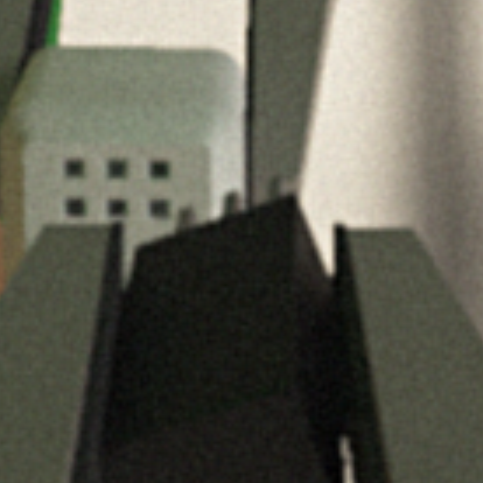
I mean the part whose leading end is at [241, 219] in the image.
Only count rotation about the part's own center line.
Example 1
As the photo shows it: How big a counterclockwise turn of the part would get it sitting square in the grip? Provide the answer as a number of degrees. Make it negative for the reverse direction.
-22
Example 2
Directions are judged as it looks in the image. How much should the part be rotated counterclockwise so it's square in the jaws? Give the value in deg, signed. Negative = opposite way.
-22
